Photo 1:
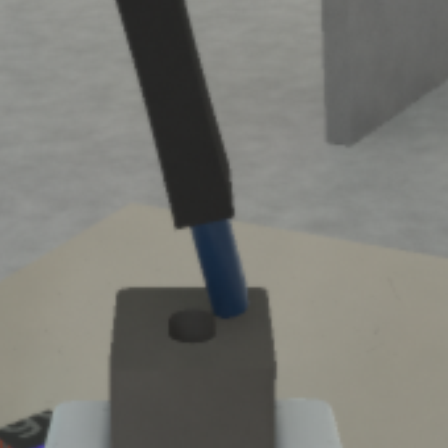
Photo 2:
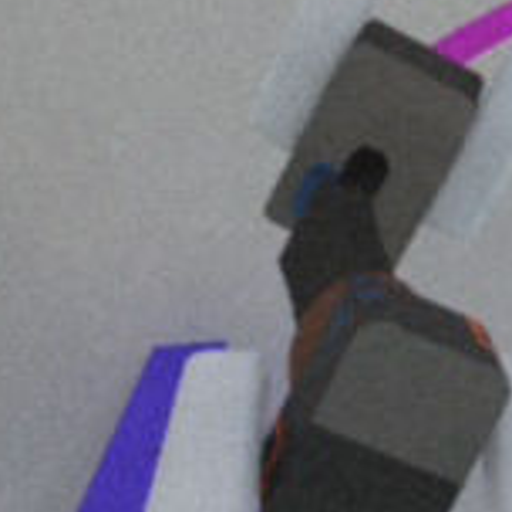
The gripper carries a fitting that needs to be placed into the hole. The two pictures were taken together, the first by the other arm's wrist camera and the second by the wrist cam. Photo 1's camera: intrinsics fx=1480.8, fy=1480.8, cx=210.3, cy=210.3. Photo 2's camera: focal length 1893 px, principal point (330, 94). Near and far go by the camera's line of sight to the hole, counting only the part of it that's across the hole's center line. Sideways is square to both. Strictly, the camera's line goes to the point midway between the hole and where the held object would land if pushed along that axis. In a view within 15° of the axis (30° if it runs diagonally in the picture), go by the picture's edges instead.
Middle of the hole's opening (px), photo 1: (192, 326)
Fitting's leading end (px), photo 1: (230, 299)
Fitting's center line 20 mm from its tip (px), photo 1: (187, 136)
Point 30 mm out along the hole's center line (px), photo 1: (190, 46)
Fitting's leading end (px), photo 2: (314, 191)
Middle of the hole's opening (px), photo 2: (361, 178)
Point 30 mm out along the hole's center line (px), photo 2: (311, 282)
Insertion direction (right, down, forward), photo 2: [0.18, -0.29, 0.94]
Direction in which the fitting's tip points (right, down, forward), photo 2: [-0.09, -0.26, 0.96]
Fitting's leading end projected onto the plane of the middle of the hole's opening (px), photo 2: (316, 186)
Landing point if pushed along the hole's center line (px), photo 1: (230, 311)
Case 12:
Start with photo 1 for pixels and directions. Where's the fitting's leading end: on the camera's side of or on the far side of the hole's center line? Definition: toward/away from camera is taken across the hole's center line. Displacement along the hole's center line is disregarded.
Far side
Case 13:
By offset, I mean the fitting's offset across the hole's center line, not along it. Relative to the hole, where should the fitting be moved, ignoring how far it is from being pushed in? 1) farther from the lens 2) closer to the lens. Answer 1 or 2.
2
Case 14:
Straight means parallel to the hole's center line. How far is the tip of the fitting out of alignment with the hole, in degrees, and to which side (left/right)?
13 degrees, right
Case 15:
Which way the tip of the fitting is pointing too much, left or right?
It points too much to the right.
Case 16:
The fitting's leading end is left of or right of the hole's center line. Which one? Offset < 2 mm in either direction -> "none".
Right
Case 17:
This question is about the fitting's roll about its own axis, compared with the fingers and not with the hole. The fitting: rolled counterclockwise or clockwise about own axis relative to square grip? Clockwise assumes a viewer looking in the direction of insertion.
Clockwise
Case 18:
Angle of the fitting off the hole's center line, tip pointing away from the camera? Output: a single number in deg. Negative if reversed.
9
